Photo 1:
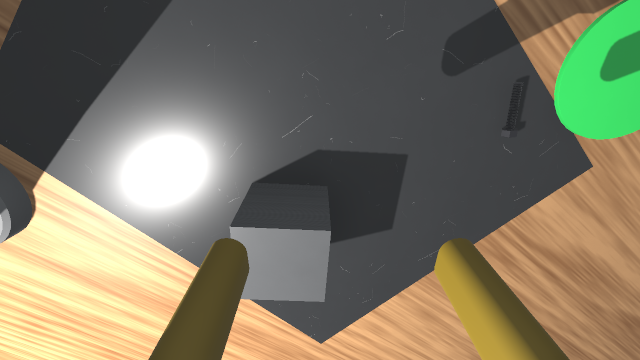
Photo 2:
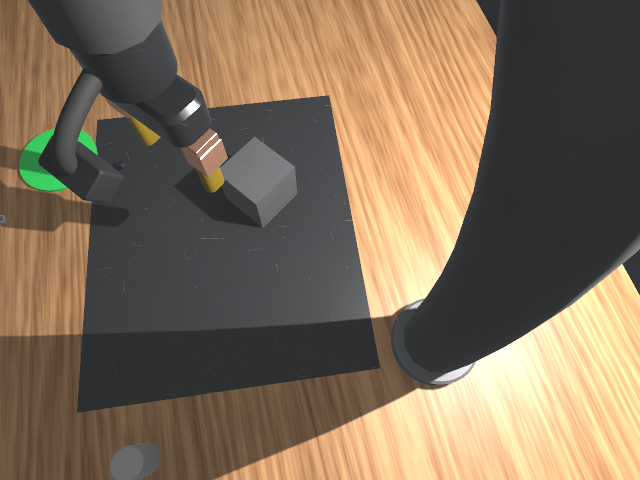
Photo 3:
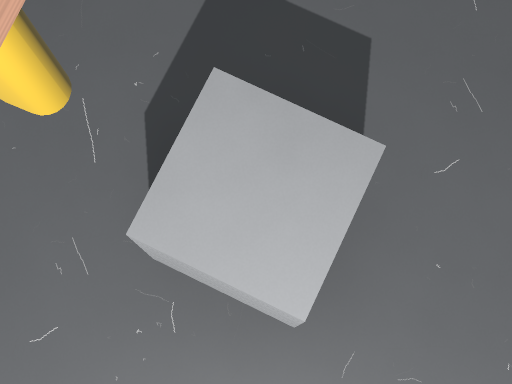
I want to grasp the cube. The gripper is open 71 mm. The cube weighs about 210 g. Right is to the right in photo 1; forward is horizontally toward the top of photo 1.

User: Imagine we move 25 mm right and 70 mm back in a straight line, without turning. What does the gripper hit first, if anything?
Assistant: Nothing
